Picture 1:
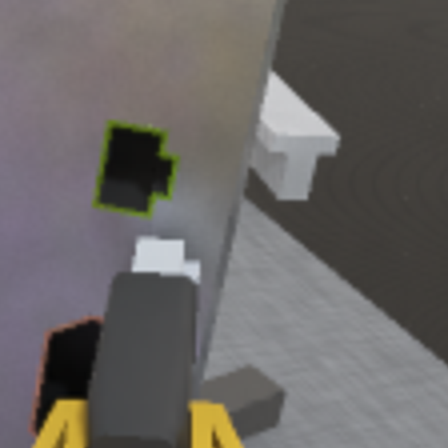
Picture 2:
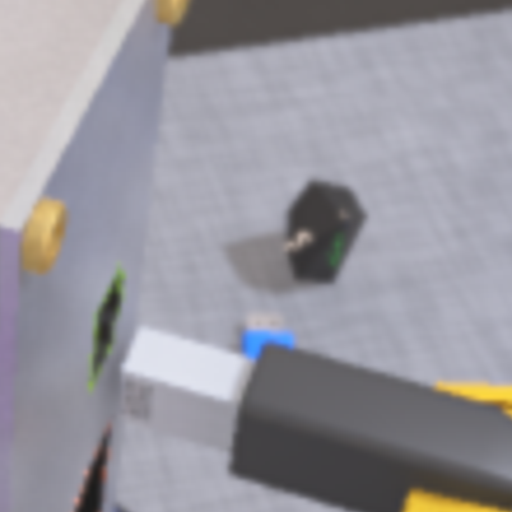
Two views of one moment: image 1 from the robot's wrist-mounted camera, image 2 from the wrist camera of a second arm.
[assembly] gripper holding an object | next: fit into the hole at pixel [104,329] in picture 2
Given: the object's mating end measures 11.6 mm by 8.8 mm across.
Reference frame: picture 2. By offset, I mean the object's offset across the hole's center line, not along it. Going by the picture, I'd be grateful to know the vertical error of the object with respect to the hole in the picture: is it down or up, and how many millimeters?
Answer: Down, 4 mm
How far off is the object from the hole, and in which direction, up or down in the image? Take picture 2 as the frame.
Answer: 4 mm down
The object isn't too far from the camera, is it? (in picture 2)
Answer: Yes, it is.
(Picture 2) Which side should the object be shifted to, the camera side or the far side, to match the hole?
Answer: The camera side, 16 mm.
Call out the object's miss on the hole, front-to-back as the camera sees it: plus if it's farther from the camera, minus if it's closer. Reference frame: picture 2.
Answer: +16 mm
